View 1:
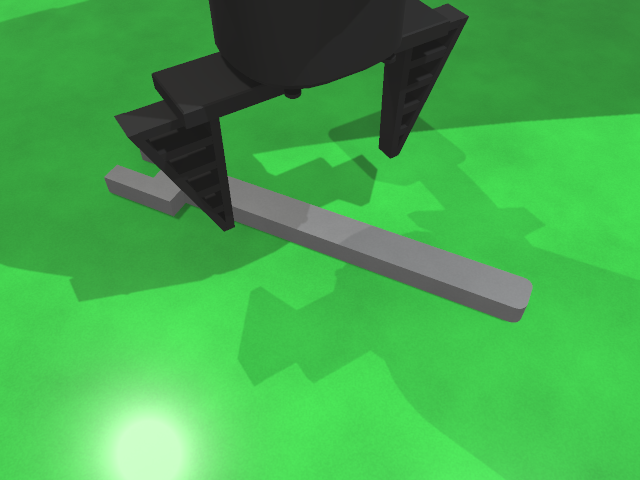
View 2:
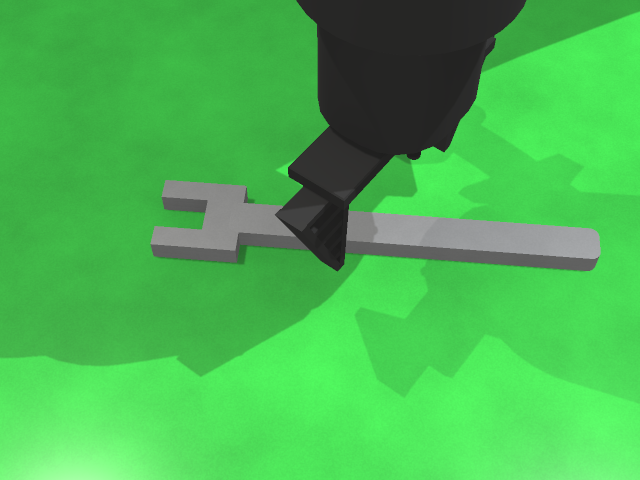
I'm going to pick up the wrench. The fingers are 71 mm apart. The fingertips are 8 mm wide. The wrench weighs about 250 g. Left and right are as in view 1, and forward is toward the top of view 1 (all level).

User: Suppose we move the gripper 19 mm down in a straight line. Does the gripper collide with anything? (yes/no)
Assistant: no
